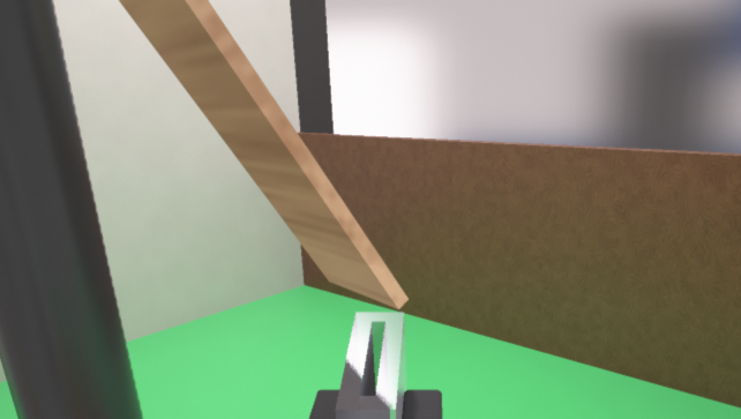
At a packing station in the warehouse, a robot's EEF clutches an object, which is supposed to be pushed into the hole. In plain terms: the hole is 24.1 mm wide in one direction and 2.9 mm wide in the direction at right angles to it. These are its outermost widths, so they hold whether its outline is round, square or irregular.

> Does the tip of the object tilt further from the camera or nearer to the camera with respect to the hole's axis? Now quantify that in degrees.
Further, 6°
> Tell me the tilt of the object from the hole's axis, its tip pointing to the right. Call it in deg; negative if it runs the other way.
27
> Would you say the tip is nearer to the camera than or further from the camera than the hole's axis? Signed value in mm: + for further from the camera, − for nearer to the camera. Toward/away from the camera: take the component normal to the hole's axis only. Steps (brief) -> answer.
Tip at x=366, y=290, hole at x=373, y=355
Gap along the axis ≈ 12.5 mm
Pushed straight in, it lands at x=370, y=347
Its miss has a component of 8.4 px further from the camera
Scale that way ≈ 3.0 px/mm
Offset = 8.4 / 3.0 = 2.8 mm
Answer: 2.8
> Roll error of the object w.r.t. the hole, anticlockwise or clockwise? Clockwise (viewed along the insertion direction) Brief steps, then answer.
Across its tip, its midline runs from x=361, y=295 to x=371, y=285
Matched to the hole, that would run from x=360, y=292 to x=372, y=287
So it's rolled about 42° anticlockwise
Answer: Anticlockwise
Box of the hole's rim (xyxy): [359, 321, 385, 396]
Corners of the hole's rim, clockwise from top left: x=371, y=321, x=385, y=321, x=375, y=396, x=359, y=396
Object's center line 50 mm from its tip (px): x=189, y=42
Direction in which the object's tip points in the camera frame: [0.46, 0.71, 0.53]
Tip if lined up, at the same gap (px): x=370, y=297
